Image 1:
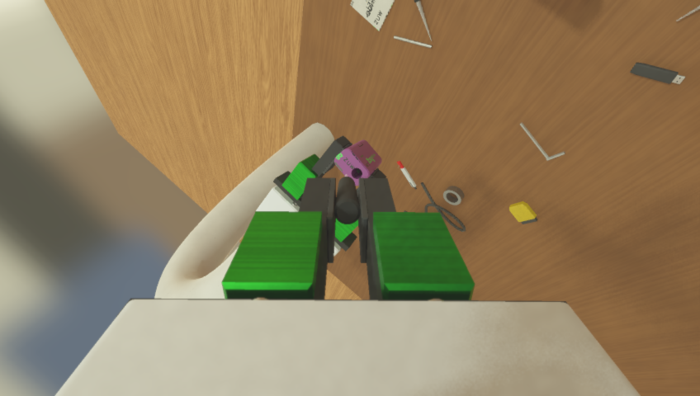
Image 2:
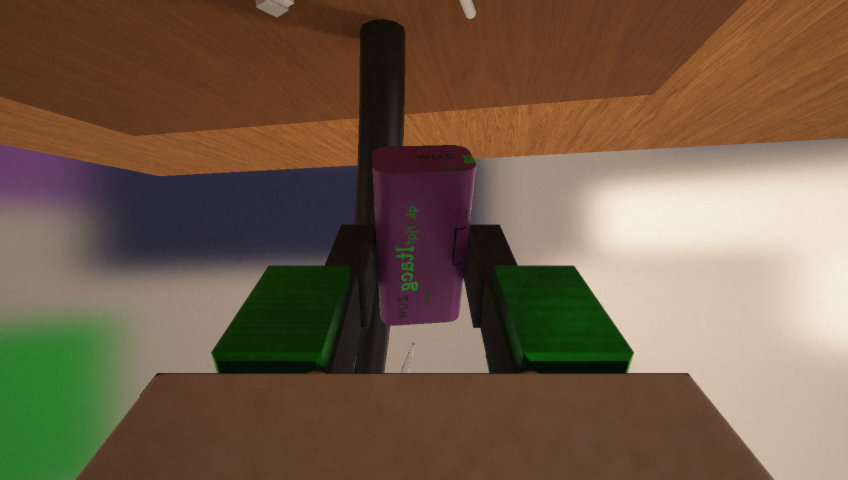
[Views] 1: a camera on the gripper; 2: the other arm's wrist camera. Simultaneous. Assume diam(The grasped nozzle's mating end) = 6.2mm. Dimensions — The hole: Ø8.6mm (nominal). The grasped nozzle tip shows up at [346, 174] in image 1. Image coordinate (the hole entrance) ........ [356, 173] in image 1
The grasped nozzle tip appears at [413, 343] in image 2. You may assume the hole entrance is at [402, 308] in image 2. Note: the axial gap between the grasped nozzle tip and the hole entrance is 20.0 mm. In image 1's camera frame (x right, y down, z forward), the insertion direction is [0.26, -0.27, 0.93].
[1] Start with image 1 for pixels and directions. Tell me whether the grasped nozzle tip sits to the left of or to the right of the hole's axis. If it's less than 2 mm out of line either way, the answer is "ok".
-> left
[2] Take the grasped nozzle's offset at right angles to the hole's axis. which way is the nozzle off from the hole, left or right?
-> left
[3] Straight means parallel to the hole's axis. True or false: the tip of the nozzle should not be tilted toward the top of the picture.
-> False
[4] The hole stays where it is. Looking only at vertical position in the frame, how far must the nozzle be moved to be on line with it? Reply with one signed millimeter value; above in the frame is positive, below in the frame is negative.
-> -3.1 mm
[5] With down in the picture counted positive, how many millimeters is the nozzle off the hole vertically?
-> -3.1 mm
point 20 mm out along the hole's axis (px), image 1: [350, 179]
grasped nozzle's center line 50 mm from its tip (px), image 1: [346, 183]
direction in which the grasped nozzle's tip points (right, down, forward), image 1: [0.00, -0.16, 0.99]
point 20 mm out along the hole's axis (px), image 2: [402, 344]
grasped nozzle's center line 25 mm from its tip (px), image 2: [406, 367]
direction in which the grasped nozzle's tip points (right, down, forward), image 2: [0.13, -0.62, -0.77]
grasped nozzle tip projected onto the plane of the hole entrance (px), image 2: [413, 307]
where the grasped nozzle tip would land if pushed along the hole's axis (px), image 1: [353, 169]
